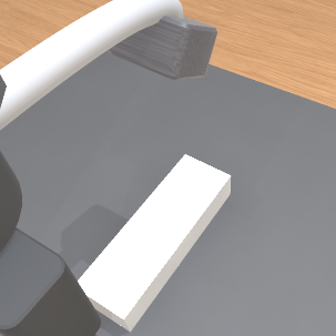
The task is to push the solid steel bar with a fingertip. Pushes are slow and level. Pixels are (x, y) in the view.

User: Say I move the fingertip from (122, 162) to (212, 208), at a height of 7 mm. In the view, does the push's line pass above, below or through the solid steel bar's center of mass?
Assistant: Above it

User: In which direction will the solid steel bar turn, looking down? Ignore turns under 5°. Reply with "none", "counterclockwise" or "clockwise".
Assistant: clockwise
